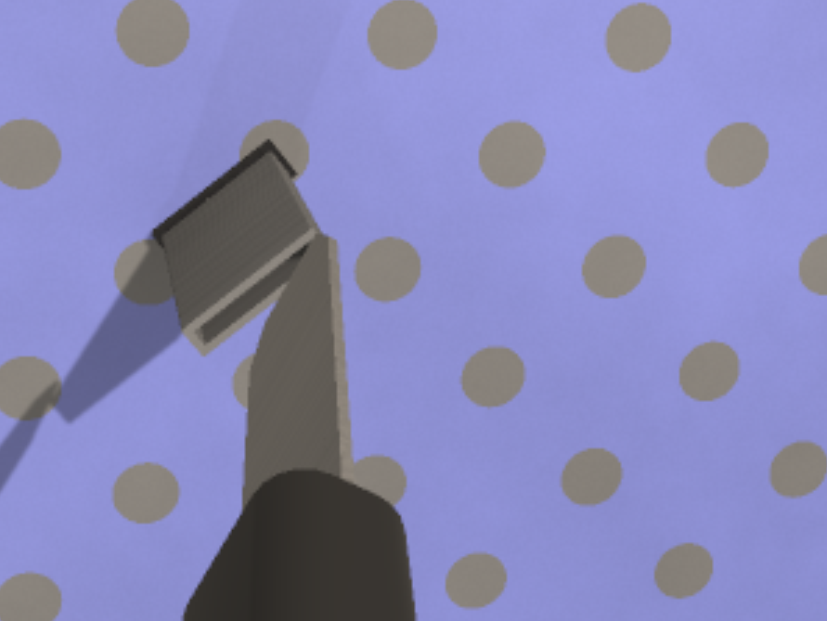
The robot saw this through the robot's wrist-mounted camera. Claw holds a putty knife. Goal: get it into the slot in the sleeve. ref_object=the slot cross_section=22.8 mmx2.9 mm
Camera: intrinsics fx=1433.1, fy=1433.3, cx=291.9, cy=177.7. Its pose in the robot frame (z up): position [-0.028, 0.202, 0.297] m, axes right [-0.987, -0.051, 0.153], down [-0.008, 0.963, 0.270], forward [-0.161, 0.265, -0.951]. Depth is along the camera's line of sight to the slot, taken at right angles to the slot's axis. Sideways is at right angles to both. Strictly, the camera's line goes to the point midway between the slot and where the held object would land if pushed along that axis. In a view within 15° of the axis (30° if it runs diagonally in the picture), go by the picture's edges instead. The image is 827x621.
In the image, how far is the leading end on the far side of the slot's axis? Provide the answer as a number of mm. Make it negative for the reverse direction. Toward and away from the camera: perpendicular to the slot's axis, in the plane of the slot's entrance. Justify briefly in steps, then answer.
Leading end at x=292, y=279, slot at x=257, y=293
Gap along the axis ≈ 30.6 mm
Pushed straight in, it lands at x=261, y=210
Its miss has a component of 75.3 px towards the camera
Scale that way ≈ 6.23 px/mm
Offset = 75.3 / 6.23 = 12.1 mm
Answer: -12.1
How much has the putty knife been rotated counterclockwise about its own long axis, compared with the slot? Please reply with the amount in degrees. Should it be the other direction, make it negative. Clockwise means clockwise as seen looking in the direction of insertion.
26
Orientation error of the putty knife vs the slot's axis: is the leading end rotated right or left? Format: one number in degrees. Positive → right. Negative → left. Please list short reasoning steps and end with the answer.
Leading end at x=292, y=279
50 mm back along its center line: x=292, y=503
If it were straight, that would be at x=372, y=454
The difference has a component of 92.2 px left
At about 10.37 px/mm, that's 92.2 / 10.37 = 8.9 mm
Its rear end leans asin(8.9 / 50) = 10° that way, so its leading end points right
Answer: 10
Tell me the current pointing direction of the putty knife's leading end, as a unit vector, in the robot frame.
[-0.15, -0.11, -0.98]
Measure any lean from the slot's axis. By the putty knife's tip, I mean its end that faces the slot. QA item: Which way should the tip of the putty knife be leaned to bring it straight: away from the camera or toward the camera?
The tip should be leaned 2° away from the camera.
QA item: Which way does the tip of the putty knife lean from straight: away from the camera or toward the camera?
The tip leans 2° toward the camera.
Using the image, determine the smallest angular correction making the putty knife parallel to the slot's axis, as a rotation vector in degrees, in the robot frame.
[6, -8, 0]
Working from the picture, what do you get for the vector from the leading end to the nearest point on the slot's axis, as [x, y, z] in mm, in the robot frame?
[-0.1, 13.2, 0.0]
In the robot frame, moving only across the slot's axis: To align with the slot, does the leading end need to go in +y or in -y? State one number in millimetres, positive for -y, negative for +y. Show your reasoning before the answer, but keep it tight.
Move right ≈ -5.2 mm, along [-0.92, -0.40, 0.00]
Move away from the camera ≈ 12.1 mm, along [-0.40, 0.92, 0.00]
y: -5.2 × -0.4 + 12.1 × 0.92 = 13.2 mm
Answer: -13.2
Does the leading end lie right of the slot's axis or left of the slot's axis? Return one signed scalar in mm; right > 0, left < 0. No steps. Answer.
5.2
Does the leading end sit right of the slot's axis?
yes
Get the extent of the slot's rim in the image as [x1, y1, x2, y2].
[193, 240, 322, 345]
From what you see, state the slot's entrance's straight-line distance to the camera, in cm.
21.9 cm
